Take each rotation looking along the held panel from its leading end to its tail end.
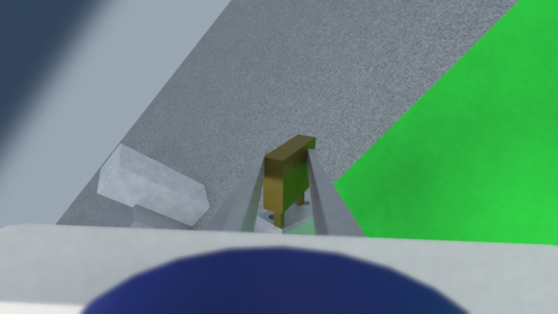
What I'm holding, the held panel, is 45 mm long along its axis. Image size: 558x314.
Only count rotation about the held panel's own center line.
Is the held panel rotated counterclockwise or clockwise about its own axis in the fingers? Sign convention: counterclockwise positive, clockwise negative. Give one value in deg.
+25.9
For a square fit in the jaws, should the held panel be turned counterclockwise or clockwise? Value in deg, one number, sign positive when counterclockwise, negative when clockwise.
-25.9
